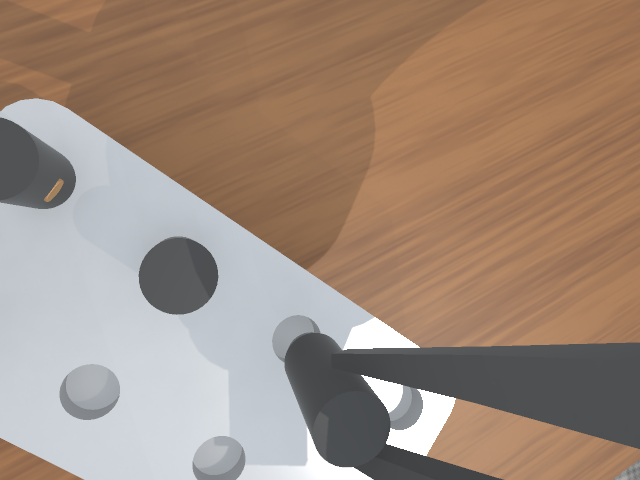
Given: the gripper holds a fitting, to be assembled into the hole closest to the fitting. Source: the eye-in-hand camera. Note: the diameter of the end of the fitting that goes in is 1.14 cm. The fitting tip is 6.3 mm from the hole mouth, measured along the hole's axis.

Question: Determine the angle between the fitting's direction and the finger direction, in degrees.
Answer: 36 deg
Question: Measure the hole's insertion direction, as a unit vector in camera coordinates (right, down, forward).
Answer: [-0.27, -0.02, 0.96]
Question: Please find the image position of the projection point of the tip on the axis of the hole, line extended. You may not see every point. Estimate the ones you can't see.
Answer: [302, 345]
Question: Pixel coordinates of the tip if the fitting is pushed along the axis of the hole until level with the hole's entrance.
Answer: [301, 345]
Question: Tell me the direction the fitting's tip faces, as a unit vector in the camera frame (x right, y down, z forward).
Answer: [-0.21, -0.13, 0.97]
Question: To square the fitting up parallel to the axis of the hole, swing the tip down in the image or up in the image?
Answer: Down
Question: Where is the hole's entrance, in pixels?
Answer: [297, 340]
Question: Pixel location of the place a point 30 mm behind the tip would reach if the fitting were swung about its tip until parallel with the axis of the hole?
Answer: [346, 386]
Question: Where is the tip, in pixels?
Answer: [307, 351]
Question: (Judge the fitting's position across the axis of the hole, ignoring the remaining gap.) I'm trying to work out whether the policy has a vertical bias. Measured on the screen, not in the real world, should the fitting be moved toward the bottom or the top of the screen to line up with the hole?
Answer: Top
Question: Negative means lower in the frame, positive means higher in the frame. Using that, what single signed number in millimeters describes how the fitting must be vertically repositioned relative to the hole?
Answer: +2 mm
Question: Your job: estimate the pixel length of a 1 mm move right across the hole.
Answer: 3.8
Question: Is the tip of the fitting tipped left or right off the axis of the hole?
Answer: Right
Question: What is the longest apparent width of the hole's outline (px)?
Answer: 51 px
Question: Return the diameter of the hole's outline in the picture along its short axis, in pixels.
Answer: 48 px
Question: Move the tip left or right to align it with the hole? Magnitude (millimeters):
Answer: Left, 1 mm
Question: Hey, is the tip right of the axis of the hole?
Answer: Yes
